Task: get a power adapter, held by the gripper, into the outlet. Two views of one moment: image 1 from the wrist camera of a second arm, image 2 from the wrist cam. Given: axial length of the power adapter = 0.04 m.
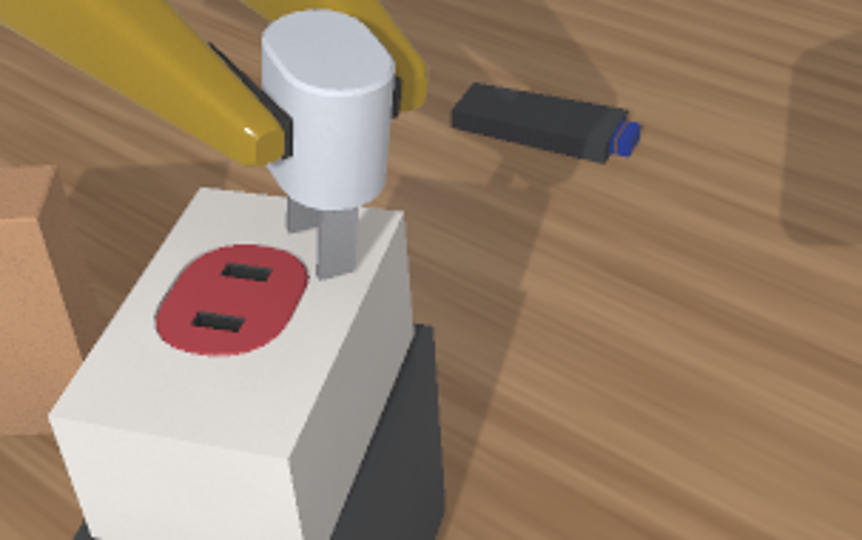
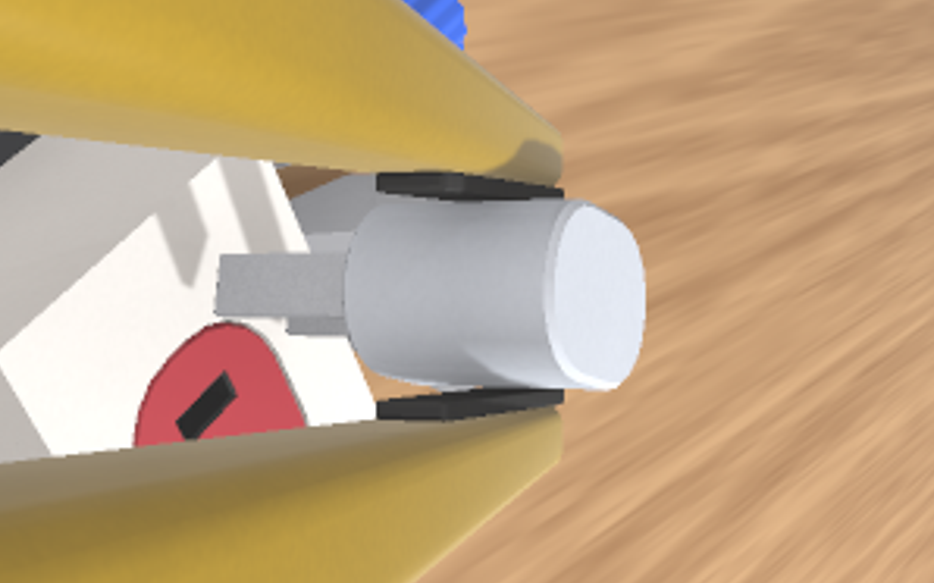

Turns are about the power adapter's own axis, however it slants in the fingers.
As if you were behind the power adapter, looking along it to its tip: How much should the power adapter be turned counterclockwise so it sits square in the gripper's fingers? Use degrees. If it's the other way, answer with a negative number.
10
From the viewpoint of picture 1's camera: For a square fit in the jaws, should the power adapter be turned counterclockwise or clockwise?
Counterclockwise
